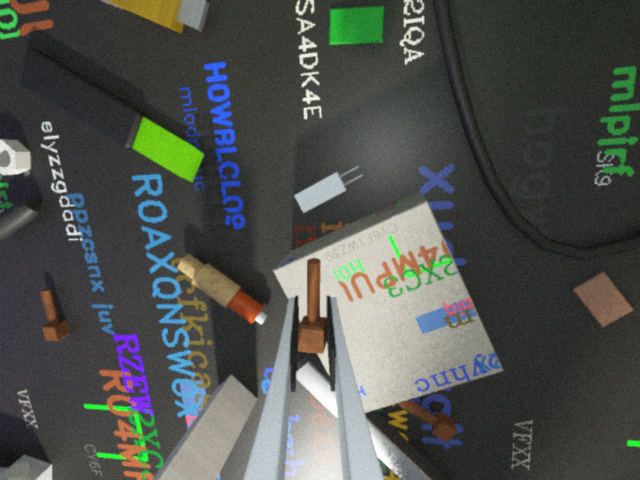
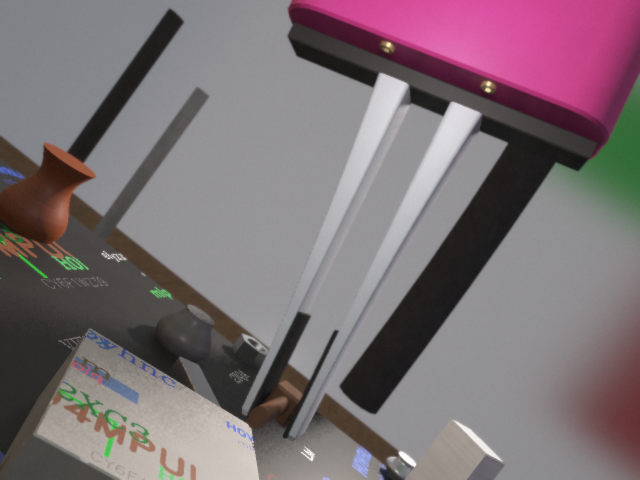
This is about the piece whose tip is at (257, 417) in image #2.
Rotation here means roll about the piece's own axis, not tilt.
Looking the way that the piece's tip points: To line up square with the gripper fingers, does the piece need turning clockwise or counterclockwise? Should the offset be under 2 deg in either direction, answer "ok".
Clockwise
